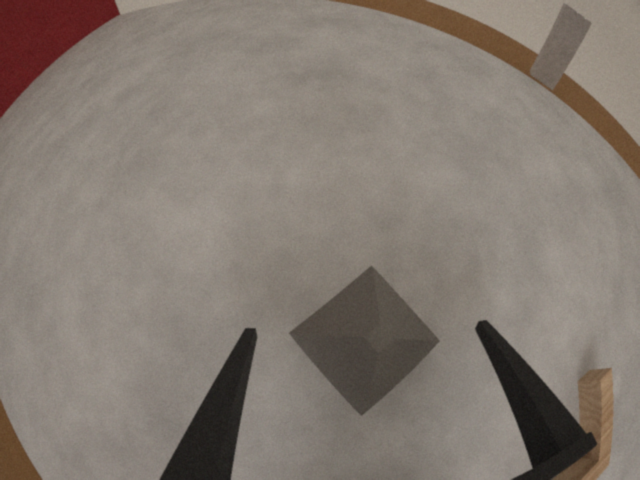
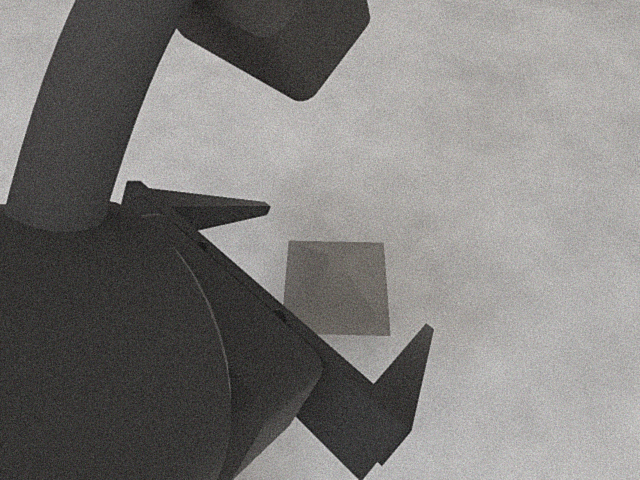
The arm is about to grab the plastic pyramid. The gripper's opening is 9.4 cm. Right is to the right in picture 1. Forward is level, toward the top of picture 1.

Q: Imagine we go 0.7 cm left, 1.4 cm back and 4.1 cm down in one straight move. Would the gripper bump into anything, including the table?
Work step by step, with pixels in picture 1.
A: Path of the gripper's tip: (376, 333) to (348, 363)
Height above the table: 2.0 cm to -2.1 cm
After 2.0 cm, a finger hits the table at (252, 350).
Answer: Yes
